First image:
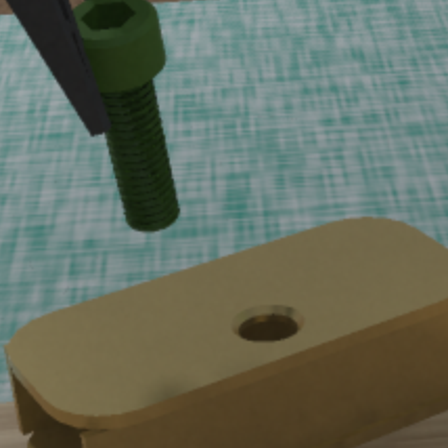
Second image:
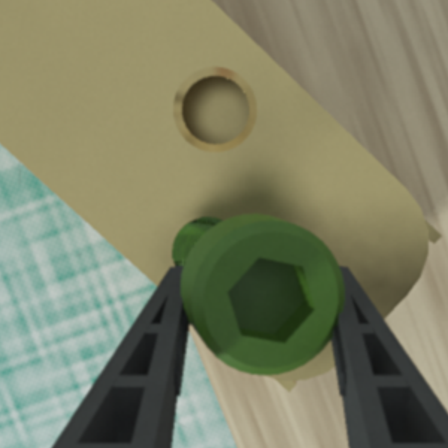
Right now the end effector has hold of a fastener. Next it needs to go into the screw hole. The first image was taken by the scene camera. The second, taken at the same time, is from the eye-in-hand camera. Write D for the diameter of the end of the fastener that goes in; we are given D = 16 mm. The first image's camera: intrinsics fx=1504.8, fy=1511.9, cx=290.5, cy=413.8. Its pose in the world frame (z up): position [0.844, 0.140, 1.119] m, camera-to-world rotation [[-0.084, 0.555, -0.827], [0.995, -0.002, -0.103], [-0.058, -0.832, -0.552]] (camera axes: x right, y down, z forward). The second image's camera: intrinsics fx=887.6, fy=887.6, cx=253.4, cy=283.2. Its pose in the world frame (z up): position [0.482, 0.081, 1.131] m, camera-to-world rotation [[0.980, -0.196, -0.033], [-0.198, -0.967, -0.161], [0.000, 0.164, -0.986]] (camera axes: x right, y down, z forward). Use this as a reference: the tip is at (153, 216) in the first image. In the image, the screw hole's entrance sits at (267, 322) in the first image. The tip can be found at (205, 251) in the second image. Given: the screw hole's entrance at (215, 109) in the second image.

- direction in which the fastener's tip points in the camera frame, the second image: [-0.21, -0.16, 0.96]
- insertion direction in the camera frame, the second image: [0.00, -0.16, 0.99]
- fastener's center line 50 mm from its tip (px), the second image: (253, 286)

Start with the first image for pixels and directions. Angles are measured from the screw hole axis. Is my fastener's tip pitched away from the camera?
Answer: Yes.

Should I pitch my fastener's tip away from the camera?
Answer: No.
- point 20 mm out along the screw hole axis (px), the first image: (263, 260)
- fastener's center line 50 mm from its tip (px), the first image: (118, 62)

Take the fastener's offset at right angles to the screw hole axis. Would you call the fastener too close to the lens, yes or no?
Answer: No
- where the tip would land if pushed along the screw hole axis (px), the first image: (164, 311)

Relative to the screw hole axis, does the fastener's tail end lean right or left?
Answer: left

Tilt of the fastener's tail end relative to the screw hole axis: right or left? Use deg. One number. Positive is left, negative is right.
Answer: 4
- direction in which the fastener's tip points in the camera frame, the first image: [0.11, 0.70, 0.71]
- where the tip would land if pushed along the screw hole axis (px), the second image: (212, 236)
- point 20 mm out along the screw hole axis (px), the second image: (211, 107)

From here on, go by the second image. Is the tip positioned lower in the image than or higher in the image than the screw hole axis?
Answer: lower

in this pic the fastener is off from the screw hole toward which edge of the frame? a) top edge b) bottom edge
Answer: b
